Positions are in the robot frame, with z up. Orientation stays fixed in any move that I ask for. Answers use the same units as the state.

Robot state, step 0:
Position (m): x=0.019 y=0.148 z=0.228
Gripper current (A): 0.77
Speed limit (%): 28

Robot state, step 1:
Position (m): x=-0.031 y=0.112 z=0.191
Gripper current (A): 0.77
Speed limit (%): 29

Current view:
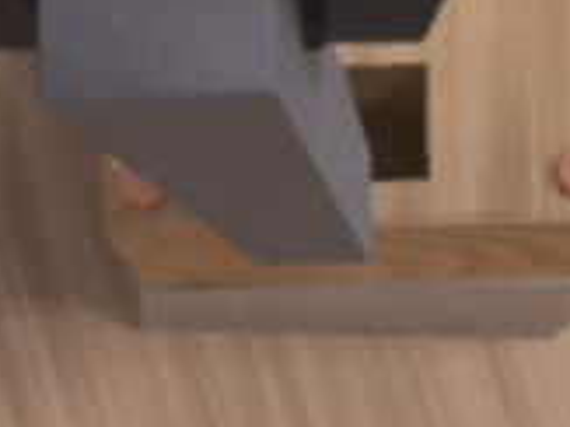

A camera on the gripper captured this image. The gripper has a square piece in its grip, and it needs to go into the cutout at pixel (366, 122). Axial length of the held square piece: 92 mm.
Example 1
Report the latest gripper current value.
0.77 A

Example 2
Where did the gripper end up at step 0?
x=0.019 y=0.148 z=0.228
